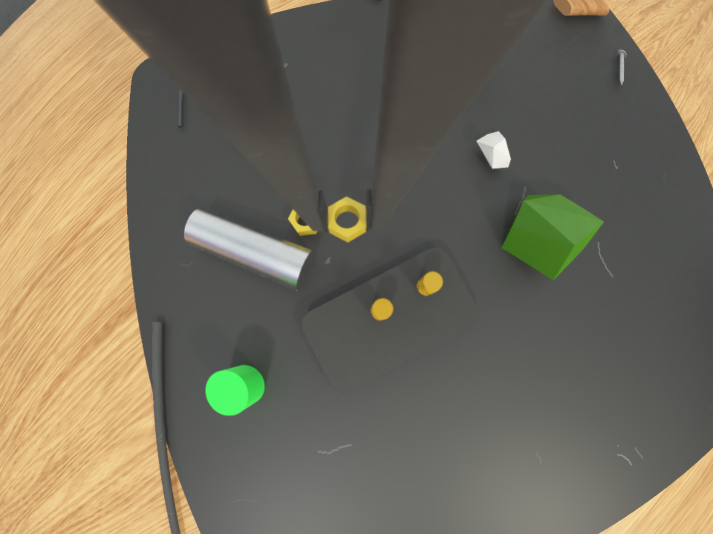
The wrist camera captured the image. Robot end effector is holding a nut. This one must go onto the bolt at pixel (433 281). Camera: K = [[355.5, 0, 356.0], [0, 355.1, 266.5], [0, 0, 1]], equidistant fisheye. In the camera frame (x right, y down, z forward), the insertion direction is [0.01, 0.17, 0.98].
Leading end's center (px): [347, 222]
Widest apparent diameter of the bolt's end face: 20 px
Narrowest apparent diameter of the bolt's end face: 20 px
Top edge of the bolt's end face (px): [432, 271]
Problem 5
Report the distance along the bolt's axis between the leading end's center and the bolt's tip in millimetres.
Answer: Can't tell exactly from nearly end-on: probably 2 to 17 mm. A side view would settle it.
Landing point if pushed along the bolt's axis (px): [348, 229]
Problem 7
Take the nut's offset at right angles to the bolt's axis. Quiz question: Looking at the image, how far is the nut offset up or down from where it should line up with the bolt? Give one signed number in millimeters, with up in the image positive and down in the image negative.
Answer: +20 mm
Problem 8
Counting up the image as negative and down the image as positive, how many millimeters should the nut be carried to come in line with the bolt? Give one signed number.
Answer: +20 mm
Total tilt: 1°
